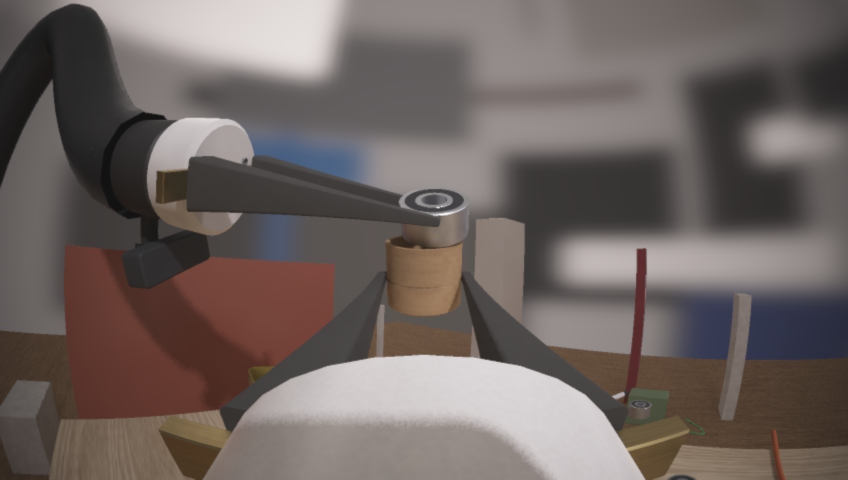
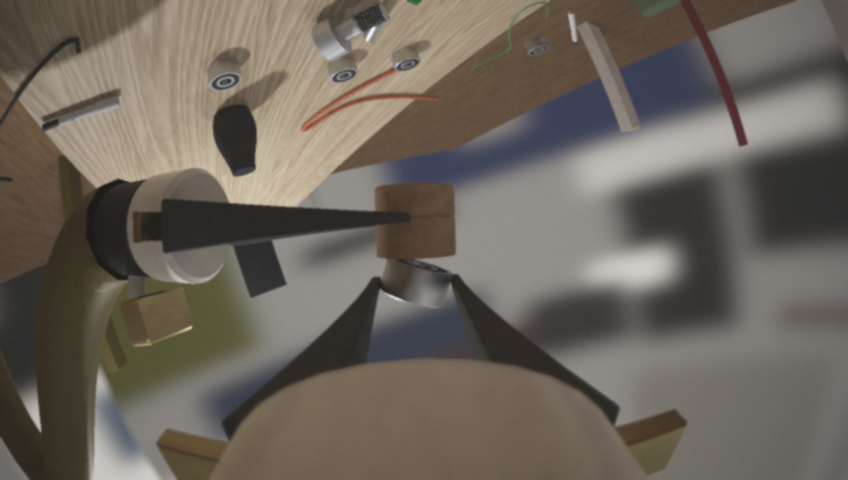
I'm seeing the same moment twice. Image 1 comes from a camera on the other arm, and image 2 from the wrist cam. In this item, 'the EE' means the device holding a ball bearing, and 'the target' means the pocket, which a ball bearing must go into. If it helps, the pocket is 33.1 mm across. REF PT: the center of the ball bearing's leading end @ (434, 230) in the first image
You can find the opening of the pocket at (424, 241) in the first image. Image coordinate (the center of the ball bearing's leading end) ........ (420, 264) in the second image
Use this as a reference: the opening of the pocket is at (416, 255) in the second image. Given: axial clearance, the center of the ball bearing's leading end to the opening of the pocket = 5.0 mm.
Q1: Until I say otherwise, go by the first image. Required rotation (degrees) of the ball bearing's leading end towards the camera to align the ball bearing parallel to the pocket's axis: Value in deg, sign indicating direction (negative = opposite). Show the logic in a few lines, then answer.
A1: If it were straight, the ball bearing would be seen about 79° from end-on
It's seen about 62° from end-on
Its rear end leans 79 - 62 = 17° nearer to the camera, so its leading end points further from the camera
Answer: 17
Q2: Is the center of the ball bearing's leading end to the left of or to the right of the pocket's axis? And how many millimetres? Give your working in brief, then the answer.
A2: Leading end at (434, 230), pocket at (424, 241)
Gap along the axis ≈ 5.0 mm
Pushed straight in, it lands at (434, 240)
Its miss has a component of 10.6 px to the right
Scale that way ≈ 2.07 px/mm
Offset = 10.6 / 2.07 = 5.1 mm
Answer: 5.1 mm right
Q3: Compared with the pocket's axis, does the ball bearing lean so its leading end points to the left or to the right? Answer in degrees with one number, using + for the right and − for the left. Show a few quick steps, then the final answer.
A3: Leading end at (434, 230)
10 mm back along its center line: (434, 211)
If it were straight, that would be at (434, 209)
The difference has a component of 0.5 px to the left
At about 2.11 px/mm, that's 0.5 / 2.11 = 0.2 mm
Its rear end leans asin(0.2 / 10) = 1° that way, so its leading end points to the right
Answer: 1
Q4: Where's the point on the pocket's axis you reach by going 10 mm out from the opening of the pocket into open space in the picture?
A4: (424, 220)
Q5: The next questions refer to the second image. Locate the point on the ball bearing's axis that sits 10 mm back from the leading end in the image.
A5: (414, 284)
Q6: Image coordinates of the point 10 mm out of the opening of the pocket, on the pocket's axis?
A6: (417, 276)
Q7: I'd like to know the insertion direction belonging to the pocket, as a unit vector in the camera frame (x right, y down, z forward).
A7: [-0.03, -1.00, -0.05]
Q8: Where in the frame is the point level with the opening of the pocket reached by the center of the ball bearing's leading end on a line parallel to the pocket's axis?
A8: (419, 253)
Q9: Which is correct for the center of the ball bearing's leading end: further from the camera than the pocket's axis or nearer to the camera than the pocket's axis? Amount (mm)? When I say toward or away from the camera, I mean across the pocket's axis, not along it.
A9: 5.0 mm further
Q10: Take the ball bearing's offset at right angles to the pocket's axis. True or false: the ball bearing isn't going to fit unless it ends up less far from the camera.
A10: True
